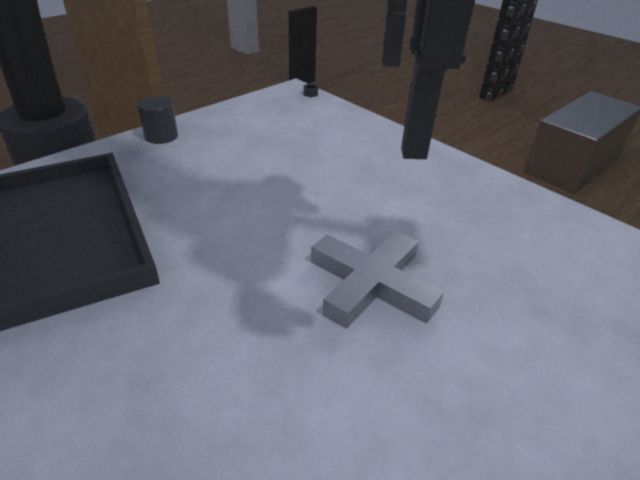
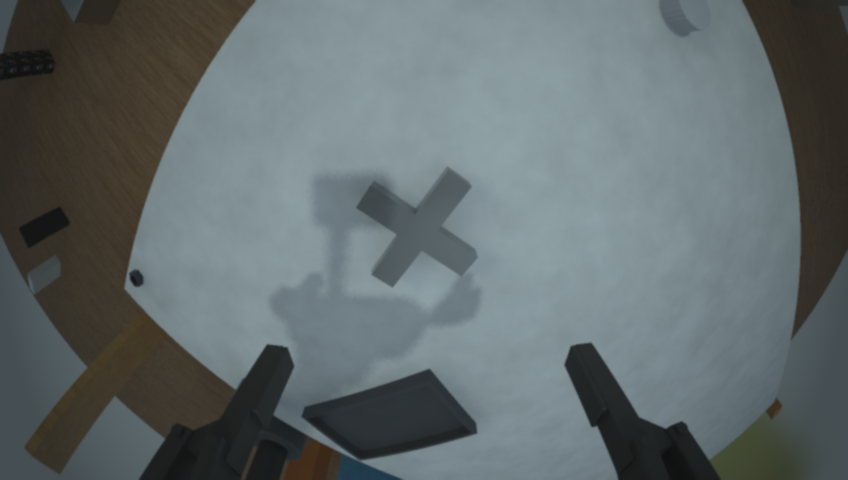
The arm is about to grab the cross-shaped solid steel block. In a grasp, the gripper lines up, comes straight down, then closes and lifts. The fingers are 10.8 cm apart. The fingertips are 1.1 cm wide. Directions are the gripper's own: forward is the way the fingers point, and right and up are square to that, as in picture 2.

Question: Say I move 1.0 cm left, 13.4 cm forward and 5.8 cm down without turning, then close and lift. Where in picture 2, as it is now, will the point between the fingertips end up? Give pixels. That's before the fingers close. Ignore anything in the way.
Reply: (416, 295)

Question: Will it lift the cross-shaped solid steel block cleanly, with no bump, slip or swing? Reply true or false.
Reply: false

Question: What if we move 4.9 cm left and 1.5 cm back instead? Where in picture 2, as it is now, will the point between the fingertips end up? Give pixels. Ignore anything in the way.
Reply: (290, 384)

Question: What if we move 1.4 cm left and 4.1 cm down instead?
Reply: (399, 422)

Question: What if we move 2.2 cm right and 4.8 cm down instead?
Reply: (476, 430)

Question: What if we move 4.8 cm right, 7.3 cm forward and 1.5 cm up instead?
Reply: (514, 245)

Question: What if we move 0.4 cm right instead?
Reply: (439, 363)

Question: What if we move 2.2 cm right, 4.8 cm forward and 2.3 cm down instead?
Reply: (469, 328)

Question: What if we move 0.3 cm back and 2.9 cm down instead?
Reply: (429, 414)

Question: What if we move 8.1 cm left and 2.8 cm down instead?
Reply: (256, 391)
